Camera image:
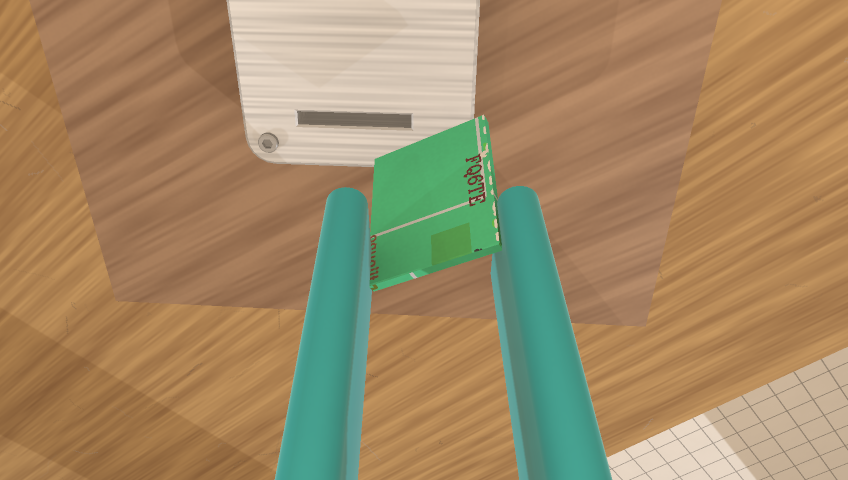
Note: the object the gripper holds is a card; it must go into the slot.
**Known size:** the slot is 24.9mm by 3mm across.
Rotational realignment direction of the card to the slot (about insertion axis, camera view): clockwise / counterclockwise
clockwise
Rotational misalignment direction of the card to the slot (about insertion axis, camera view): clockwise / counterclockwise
counterclockwise
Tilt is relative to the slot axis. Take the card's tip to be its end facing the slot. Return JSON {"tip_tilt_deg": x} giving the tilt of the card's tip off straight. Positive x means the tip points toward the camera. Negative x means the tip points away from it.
{"tip_tilt_deg": 18}
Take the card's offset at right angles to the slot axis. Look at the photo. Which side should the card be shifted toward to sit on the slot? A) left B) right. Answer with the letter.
A
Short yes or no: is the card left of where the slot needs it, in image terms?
No
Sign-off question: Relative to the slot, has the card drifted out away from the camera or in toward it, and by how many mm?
In toward the camera, 6.0 mm
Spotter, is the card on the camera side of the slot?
Yes
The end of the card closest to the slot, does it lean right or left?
It leans left.
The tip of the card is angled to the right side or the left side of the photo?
It is angled to the left side.
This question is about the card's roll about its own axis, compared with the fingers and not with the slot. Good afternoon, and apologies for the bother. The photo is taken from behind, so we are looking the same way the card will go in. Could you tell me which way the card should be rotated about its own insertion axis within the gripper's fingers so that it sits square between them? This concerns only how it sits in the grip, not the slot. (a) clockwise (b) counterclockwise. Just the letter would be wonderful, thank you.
a
